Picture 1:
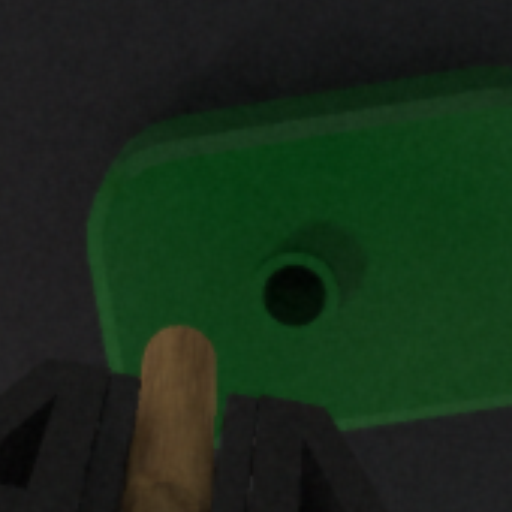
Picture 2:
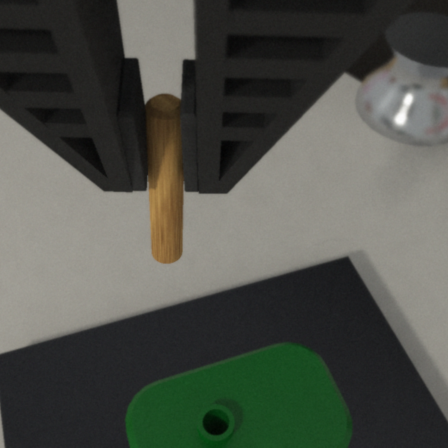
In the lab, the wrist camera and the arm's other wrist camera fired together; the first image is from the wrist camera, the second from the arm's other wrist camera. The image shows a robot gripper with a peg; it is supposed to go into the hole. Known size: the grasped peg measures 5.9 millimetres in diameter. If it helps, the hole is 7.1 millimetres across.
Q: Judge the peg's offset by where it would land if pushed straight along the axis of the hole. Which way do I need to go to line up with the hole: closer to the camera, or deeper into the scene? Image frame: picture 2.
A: Closer to the camera.
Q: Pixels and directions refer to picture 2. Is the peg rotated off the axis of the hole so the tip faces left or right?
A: Left
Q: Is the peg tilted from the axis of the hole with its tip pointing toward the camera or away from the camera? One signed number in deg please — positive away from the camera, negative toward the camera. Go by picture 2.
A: 0
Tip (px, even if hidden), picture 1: [179, 358]
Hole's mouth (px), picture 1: [294, 295]
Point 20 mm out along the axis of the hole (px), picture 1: [294, 342]
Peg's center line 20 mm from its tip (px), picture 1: [173, 432]
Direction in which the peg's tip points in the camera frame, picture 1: [0.04, -0.13, 0.99]
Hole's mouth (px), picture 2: [216, 422]
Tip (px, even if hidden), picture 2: [167, 254]
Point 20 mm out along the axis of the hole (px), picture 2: [217, 388]
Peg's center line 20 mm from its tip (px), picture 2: [166, 181]
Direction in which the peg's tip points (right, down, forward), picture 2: [-0.07, 0.66, 0.75]
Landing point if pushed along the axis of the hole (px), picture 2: [176, 393]
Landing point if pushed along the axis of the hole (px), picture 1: [210, 209]
